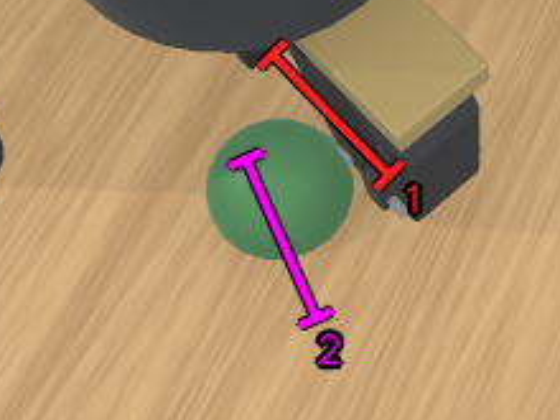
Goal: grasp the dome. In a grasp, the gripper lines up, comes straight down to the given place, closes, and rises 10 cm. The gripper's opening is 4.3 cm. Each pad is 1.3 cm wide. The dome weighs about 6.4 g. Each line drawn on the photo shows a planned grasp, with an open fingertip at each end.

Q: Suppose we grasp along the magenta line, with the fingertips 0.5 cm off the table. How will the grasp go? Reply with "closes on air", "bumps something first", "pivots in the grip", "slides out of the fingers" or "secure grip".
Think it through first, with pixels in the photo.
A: Open fingertips: [245, 159] and [316, 317]
Way in: a finger hits the dome at [251, 135].
Answer: bumps something first
